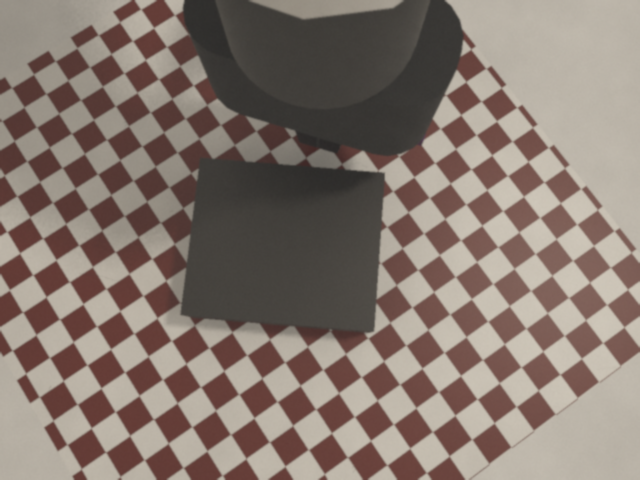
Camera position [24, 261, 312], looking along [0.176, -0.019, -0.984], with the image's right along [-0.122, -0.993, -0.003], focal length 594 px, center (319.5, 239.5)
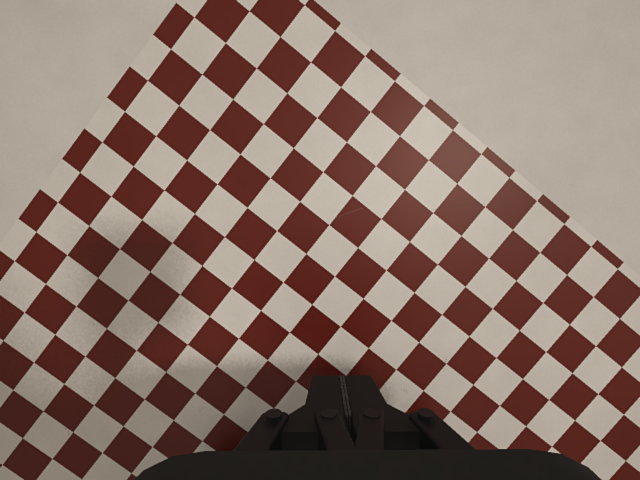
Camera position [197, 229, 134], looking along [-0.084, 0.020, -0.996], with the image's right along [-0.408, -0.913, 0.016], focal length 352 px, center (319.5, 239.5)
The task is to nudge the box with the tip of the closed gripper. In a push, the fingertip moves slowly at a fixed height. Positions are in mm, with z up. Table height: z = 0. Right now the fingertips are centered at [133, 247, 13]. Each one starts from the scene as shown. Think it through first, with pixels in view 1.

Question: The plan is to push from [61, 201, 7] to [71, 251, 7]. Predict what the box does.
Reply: Center of mass: [286, 247]
Path: [428, 261] to [329, 252]
The line of the push goes through the center of mass.
That leaves almost no lever to turn it.
Answer: It slides along with almost no turn.

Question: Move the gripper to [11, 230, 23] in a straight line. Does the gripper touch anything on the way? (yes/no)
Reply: Path of the gripper's tip: [322, 135] to [390, 367]
Height above the table: 13 mm to 23 mm
After 13 mm, a finger hits the box at [353, 170].
Answer: yes
